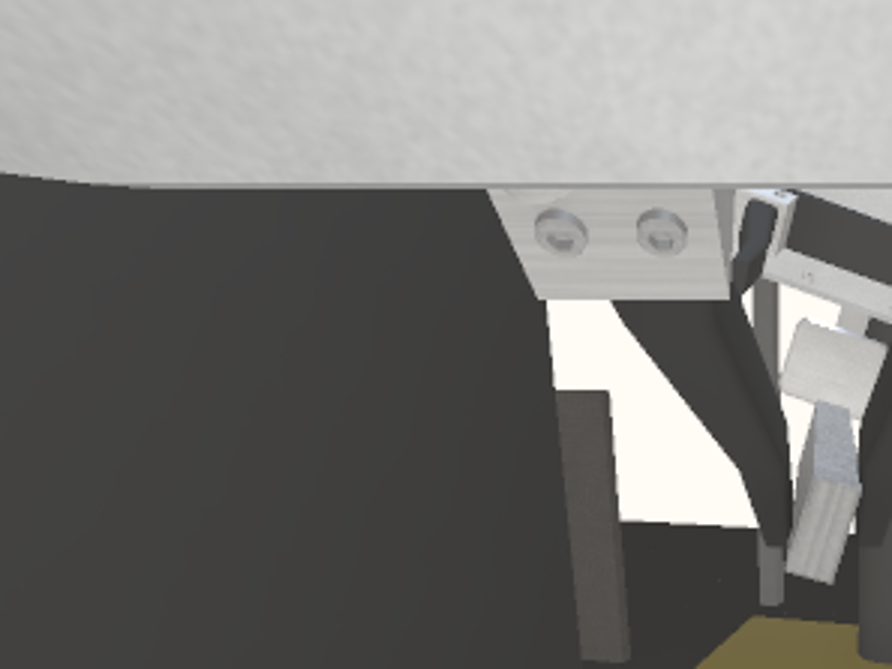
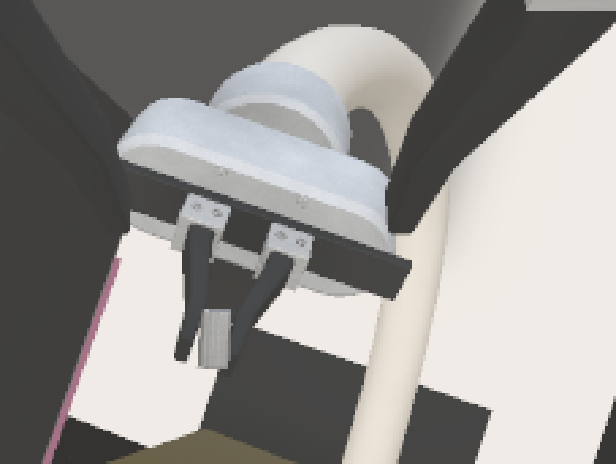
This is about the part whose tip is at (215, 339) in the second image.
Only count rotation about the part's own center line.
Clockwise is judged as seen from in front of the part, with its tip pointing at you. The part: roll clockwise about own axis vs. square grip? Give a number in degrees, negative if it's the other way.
-16

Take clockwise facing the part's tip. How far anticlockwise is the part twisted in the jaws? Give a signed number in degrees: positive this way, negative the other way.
16

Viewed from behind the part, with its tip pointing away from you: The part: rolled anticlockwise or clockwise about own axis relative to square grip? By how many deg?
16° clockwise
